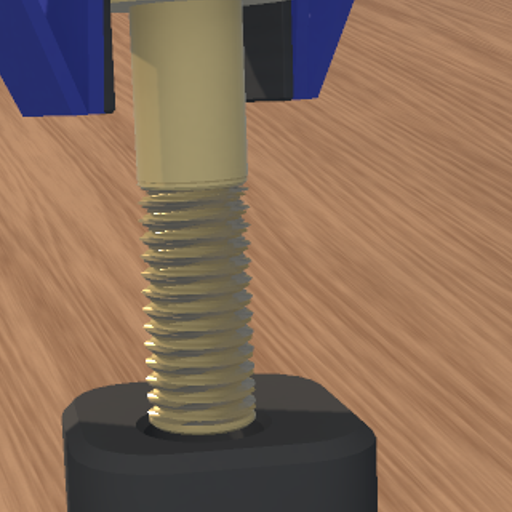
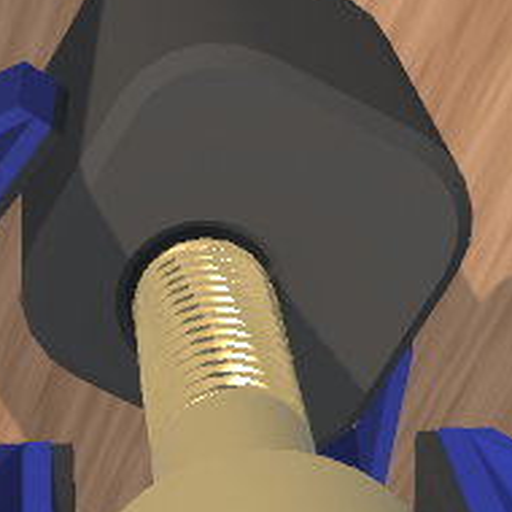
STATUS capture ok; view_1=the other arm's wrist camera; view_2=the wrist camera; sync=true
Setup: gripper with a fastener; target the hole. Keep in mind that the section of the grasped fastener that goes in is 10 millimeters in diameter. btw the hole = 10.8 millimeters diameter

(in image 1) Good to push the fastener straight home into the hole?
Yes. It's lined up and straight, so slide it straight in.
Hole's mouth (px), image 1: (203, 422)
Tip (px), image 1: (202, 420)
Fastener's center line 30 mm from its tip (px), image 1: (188, 85)
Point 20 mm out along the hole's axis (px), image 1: (194, 201)
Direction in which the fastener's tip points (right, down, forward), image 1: [0.05, 0.99, 0.16]
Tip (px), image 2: (203, 301)
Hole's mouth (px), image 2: (203, 302)
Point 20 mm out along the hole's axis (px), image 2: (231, 448)
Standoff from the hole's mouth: 0.2 mm
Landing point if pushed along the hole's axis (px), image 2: (203, 300)
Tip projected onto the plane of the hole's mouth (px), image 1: (202, 421)
